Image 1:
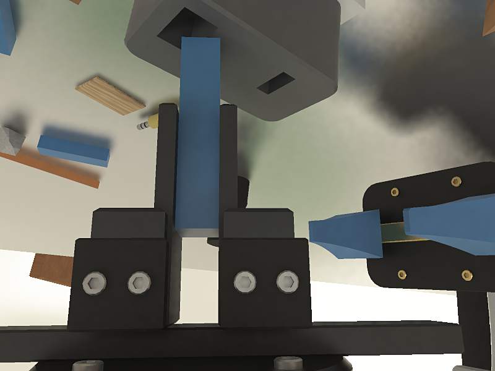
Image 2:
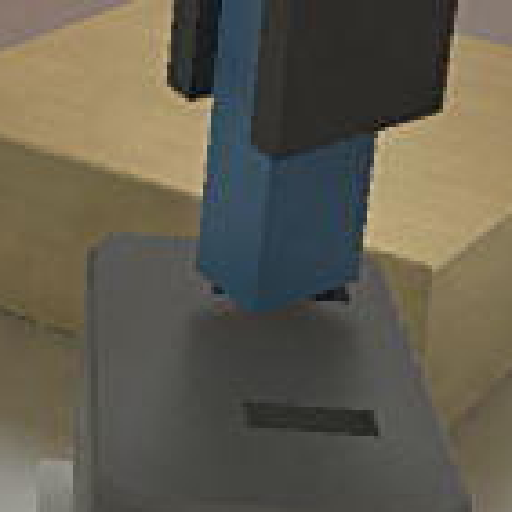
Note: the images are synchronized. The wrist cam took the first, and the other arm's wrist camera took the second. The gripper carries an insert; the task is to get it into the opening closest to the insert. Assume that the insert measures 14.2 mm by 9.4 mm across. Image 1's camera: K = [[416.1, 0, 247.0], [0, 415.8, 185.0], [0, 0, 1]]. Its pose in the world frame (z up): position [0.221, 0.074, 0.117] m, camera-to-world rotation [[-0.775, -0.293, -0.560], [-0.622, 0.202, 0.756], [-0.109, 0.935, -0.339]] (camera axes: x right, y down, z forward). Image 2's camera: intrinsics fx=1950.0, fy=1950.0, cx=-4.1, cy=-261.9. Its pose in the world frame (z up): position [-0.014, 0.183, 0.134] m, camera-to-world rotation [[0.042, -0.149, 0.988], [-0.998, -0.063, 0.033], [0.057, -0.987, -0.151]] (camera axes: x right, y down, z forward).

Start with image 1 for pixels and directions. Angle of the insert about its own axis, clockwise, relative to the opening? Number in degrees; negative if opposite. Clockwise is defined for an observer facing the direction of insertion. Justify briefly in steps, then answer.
Across its tip, its midline runs from (184, 53) to (220, 54)
Matched to the opening, that would run from (186, 47) to (217, 59)
So it's rolled about 35° counterclockwise
Answer: -35

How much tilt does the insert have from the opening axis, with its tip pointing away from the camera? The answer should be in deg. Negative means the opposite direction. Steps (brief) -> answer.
Tip at (202, 53)
30 mm back along its center line: (200, 162)
If it were straight, that would be at (183, 158)
The difference has a component of 2.7 px farther from the camera
At about 1.58 px/mm, that's 2.7 / 1.58 = 1.7 mm
Its rear end leans asin(1.7 / 30) = 3° that way, so its tip points closer to the camera
Answer: -3

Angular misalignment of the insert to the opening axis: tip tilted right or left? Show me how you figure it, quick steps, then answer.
Tip at (202, 53)
30 mm back along its center line: (200, 162)
If it were straight, that would be at (183, 158)
The difference has a component of 17.1 px right
At about 4.21 px/mm, that's 17.1 / 4.21 = 4.1 mm
Its rear end leans asin(4.1 / 30) = 8° that way, so its tip points left
Answer: Left

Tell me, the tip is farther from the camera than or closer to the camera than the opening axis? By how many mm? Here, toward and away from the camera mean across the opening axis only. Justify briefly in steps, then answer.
Image 1: tip at (202, 53), opening at (186, 32)
Image 2: tip at (277, 275), opening at (277, 278)
Let g be the gap along the axis, d the offset away from image 1's camera, and s the offset to the right in image 1
s ≈ 4.9 mm
In image 1 it looks 4.2 mm out along the axis: 0.78 g + 0.62 d - 0.02 s = 4.2
In image 2 it looks 0.3 mm out along the axis: 0.92 g - 0.22 d - 0.33 s = 0.3
Solving: g = 2.9 mm, d = 3.3 mm
Answer: Farther, 3.3 mm

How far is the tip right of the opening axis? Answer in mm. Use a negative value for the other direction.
4.9

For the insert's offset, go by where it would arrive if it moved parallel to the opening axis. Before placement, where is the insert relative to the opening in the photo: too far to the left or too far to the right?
It's too far to the right.
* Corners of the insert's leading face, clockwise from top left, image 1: (181, 36), (220, 37), (220, 68), (186, 67)
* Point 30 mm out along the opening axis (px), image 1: (166, 137)
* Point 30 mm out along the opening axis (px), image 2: (299, 9)
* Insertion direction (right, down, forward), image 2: [-0.06, 0.99, 0.15]
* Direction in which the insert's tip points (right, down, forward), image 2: [-0.06, 0.95, 0.29]
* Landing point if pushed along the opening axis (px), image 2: (274, 301)
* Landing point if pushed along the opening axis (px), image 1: (203, 44)

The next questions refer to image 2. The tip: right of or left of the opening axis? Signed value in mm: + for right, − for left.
-0.1
